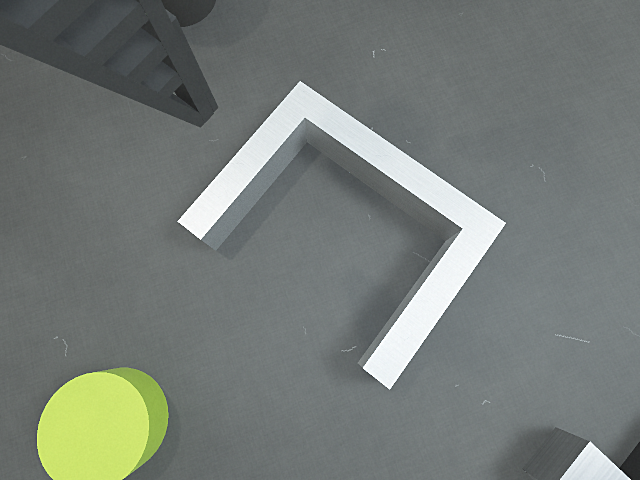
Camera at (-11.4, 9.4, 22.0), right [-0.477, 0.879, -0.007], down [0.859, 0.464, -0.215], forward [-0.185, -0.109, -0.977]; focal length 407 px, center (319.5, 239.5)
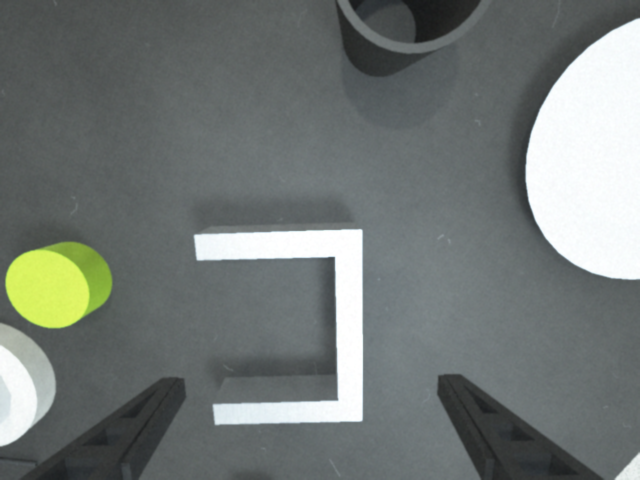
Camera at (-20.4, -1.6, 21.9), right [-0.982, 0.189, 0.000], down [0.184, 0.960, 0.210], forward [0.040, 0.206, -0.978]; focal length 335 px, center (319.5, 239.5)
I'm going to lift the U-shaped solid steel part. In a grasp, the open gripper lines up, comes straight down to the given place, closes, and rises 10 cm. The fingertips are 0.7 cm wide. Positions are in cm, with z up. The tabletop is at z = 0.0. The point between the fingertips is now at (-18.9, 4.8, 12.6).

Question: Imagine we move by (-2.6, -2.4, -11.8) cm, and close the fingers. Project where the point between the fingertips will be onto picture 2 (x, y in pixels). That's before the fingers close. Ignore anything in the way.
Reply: (348, 229)

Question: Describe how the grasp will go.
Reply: A finger hits the U-shaped solid steel part on the way in.

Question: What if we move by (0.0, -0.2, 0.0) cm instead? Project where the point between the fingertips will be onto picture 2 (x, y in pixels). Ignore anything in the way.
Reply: (309, 379)

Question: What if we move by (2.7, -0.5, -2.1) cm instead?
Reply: (238, 350)
